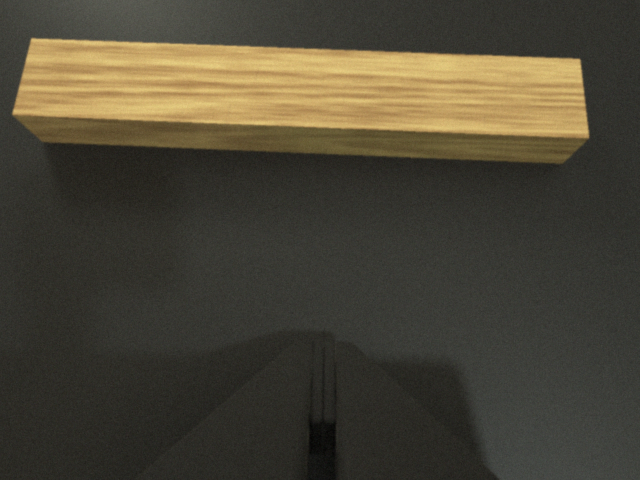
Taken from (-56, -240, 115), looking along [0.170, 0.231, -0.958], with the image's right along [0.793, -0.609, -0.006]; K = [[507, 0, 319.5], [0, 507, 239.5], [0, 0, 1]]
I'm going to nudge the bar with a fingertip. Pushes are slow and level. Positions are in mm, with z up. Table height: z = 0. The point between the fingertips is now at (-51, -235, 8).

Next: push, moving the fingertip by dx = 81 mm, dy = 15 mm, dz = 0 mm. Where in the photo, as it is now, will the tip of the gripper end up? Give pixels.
(554, 94)

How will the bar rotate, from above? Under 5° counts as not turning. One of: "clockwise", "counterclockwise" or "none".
counterclockwise

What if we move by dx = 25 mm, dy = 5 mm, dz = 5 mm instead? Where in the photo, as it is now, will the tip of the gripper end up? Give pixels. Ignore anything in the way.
(402, 256)
